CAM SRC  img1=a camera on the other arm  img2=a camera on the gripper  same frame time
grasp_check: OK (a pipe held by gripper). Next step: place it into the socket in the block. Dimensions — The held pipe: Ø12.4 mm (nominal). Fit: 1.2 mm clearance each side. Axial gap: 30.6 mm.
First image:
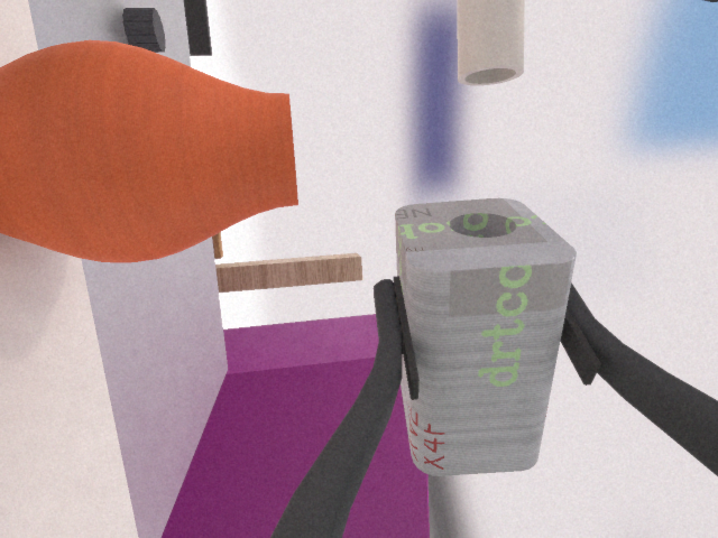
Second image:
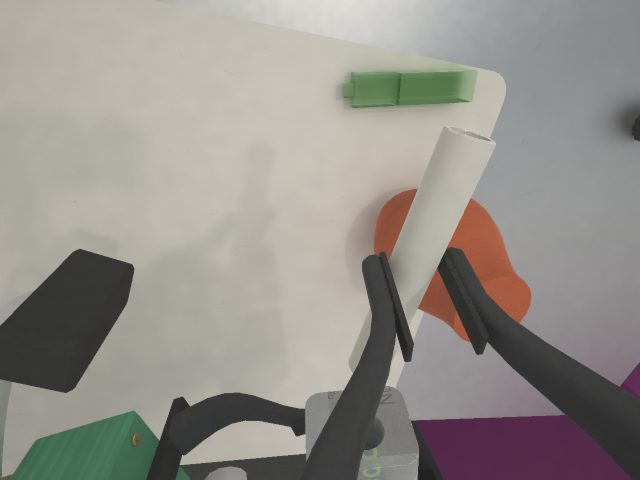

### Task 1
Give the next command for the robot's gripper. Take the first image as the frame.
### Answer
Tilt the pipe's tail end 4° to the right and 19° nearer to the camera, pivoting on its tip. Move the pipe 1.9 mm nearer to the camera. Then guide it straight in.
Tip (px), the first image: (489, 76)
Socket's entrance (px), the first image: (482, 224)
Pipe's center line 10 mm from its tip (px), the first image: (490, 22)
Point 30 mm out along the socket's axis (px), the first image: (492, 80)
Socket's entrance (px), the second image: (363, 430)
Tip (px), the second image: (366, 367)
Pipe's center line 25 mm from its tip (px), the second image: (393, 306)
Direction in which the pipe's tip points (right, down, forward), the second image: [-0.26, 0.86, 0.45]
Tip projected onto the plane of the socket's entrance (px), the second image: (369, 430)
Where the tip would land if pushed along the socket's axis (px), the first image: (480, 221)
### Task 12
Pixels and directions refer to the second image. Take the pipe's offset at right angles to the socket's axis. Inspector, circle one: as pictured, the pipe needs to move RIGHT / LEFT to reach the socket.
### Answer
Left
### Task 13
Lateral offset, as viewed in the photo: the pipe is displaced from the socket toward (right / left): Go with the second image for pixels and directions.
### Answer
Right
